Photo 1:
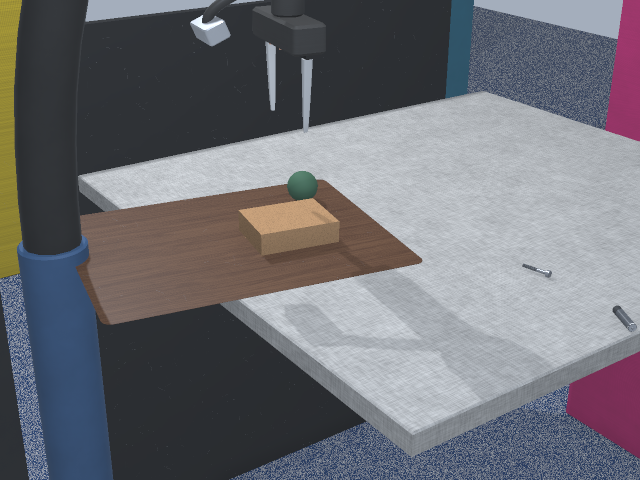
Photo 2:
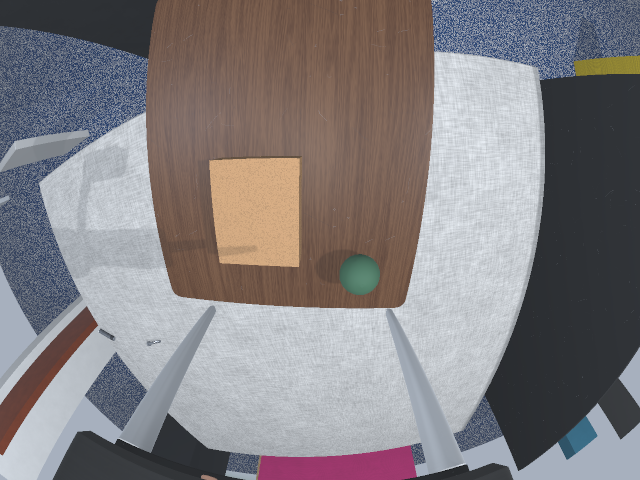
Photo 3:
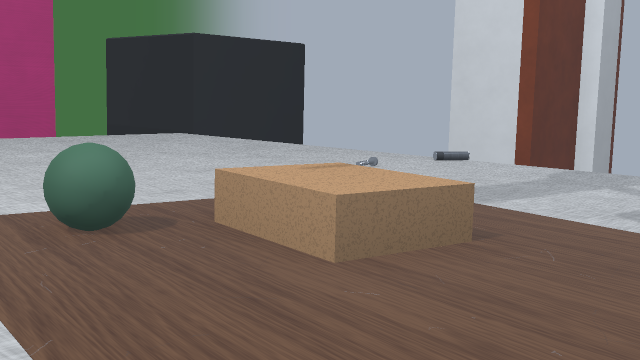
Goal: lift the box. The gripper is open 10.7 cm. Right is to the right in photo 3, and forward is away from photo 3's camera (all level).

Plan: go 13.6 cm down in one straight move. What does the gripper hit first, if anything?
The box
